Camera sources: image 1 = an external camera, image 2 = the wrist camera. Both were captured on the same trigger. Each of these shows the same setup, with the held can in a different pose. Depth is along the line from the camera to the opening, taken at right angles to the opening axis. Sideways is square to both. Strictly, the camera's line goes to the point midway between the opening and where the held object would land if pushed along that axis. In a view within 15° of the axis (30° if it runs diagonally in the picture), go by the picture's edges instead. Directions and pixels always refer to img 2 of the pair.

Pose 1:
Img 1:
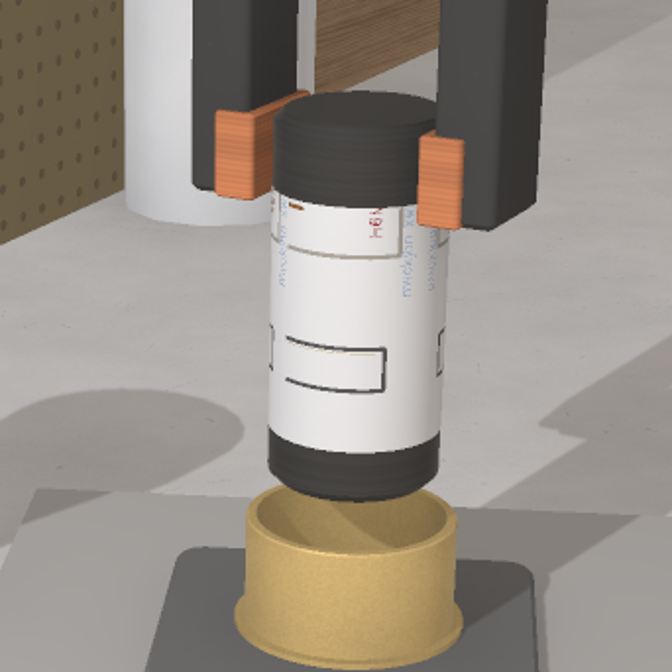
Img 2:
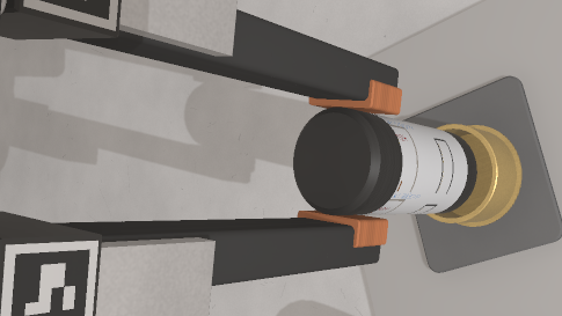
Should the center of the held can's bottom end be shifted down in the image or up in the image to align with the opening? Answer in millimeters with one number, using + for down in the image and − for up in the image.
0.0
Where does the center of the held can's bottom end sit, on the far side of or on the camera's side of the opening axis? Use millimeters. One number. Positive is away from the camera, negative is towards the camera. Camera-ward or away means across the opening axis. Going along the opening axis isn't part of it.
0.0
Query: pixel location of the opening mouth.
(450, 173)
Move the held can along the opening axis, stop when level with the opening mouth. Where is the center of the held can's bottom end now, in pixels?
(450, 173)

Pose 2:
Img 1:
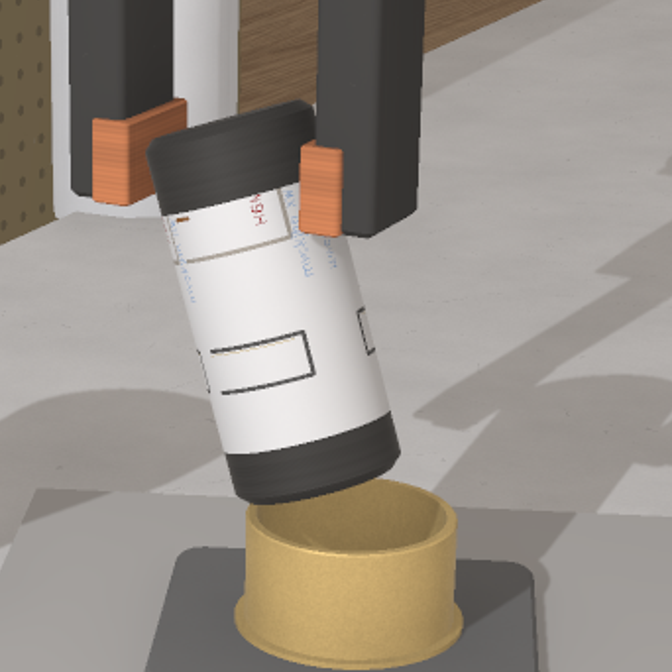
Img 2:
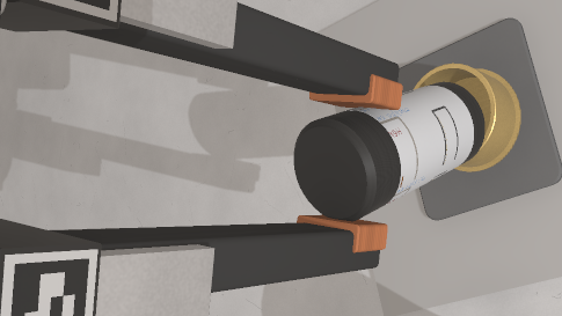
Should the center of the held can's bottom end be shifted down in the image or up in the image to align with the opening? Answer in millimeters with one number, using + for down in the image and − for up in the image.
-3.4
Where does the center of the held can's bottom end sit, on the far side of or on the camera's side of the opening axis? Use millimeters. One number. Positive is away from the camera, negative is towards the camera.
-5.7
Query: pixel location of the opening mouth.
(448, 113)
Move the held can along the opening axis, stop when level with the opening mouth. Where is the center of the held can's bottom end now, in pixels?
(458, 125)

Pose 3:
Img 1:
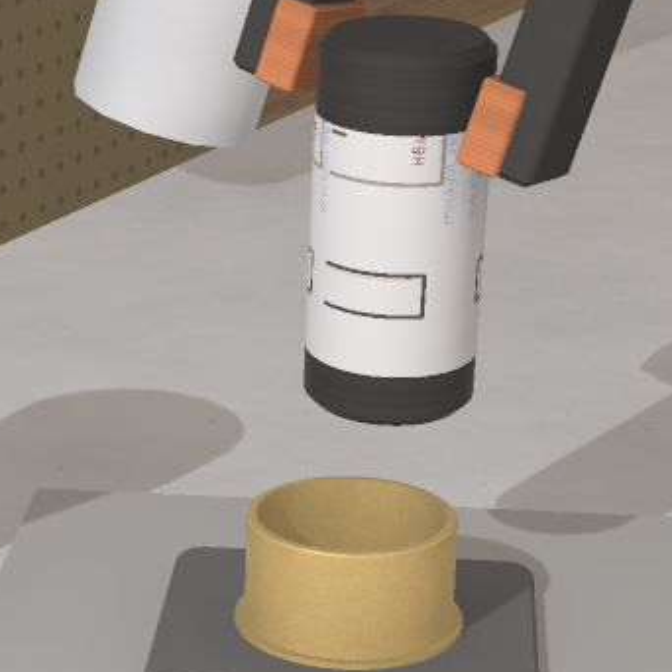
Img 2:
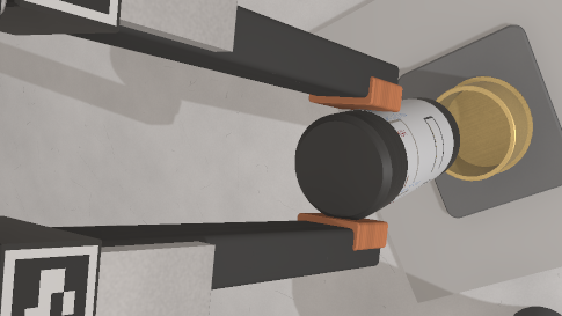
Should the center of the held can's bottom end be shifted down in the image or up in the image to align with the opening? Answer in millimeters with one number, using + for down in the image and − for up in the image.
+6.6
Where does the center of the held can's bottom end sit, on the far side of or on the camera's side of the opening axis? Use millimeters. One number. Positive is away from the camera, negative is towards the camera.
+10.6
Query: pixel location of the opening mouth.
(468, 134)
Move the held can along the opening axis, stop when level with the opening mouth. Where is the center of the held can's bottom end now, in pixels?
(441, 130)

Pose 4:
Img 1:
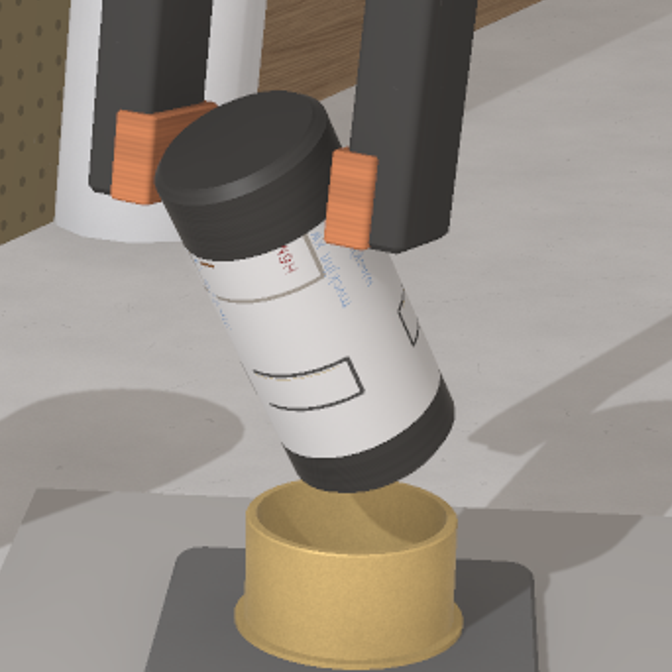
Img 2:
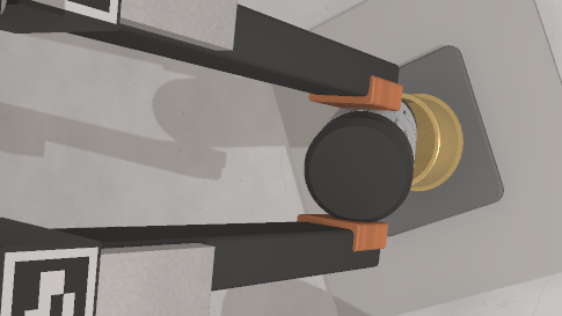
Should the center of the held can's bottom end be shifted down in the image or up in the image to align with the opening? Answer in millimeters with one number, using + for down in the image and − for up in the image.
+4.3
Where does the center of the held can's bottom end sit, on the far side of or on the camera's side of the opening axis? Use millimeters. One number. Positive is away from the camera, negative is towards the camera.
+1.3
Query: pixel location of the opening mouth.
(395, 140)
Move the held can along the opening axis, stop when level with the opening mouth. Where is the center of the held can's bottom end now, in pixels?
(393, 130)

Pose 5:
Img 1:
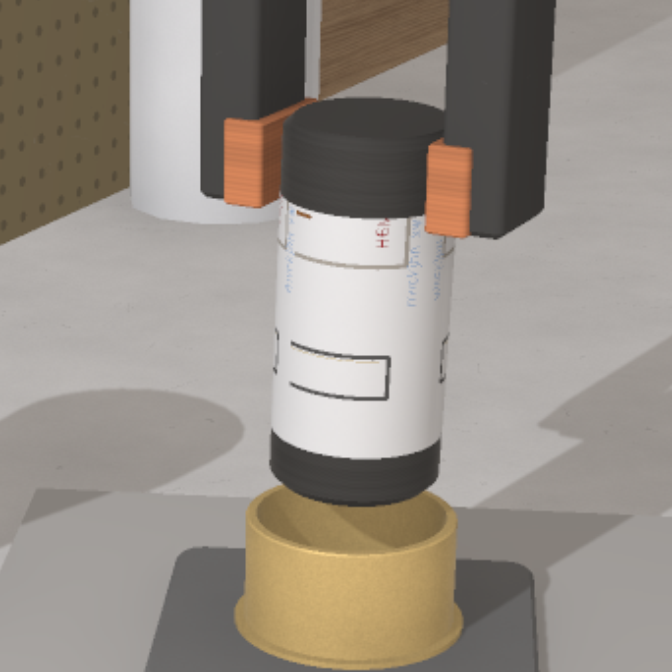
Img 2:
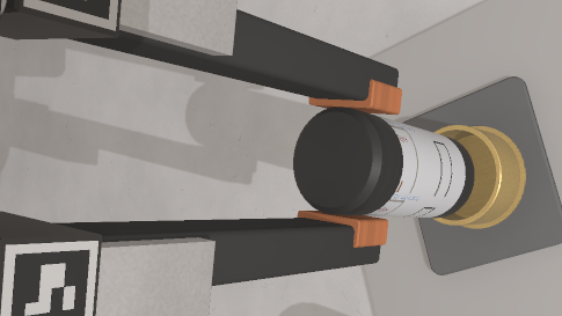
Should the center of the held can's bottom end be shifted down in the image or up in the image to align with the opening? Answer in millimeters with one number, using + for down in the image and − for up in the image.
-1.4
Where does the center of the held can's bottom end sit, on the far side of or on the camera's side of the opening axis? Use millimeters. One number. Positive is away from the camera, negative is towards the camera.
+3.5
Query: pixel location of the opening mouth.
(454, 175)
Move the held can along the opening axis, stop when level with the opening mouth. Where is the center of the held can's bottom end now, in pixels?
(445, 177)
